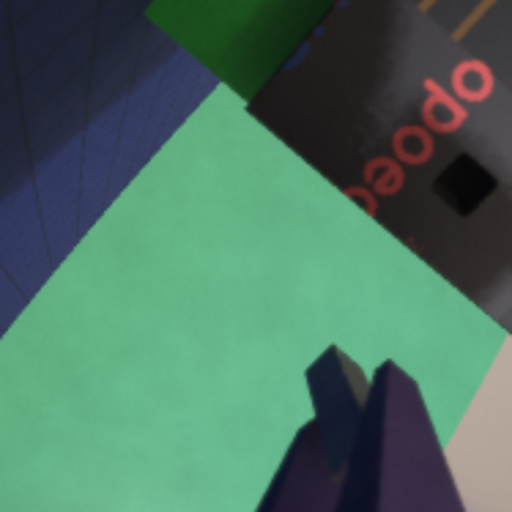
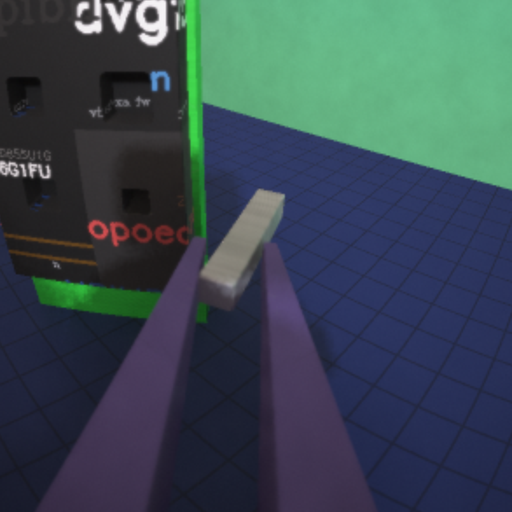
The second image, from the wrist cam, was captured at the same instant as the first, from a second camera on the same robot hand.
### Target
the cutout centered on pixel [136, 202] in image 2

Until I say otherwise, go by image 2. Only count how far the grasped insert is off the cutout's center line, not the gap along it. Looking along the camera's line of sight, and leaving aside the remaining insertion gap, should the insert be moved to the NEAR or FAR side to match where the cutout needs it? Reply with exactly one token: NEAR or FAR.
FAR
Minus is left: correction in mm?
-36 mm
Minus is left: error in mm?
36 mm
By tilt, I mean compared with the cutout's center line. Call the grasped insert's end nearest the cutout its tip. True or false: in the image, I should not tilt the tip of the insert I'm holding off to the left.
False
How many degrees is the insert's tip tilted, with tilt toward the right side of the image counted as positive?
17°
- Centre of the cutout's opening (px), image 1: x=464, y=185
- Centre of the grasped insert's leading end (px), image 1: x=333, y=370
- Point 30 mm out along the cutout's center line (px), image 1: x=490, y=258
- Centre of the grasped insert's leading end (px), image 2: x=270, y=203
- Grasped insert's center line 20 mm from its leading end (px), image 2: x=245, y=244
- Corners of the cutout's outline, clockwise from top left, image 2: x=120, y=188, x=148, y=190, x=151, y=215, x=123, y=213
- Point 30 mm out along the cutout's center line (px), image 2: x=104, y=264
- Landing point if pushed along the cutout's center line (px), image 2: x=269, y=191
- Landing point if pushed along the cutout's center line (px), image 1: x=335, y=350
